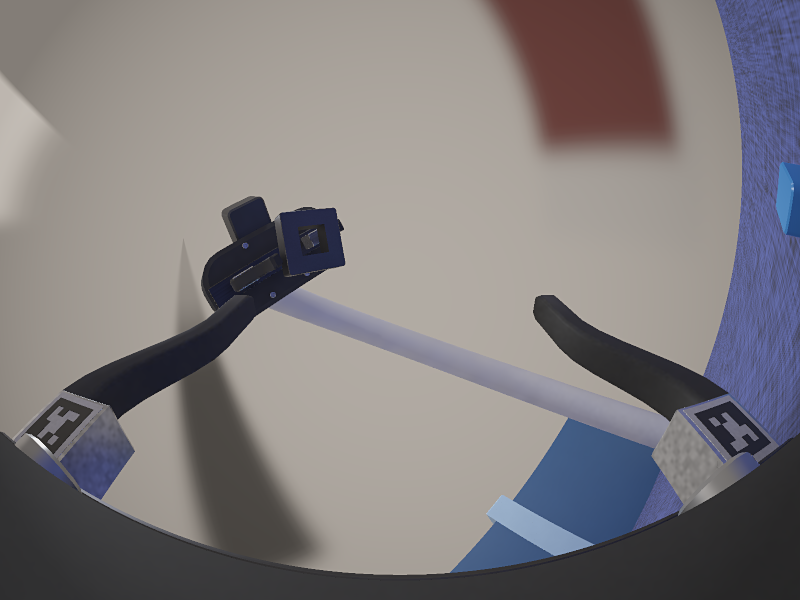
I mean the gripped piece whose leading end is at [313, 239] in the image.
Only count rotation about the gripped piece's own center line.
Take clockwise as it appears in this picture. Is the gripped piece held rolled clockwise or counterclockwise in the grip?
Clockwise
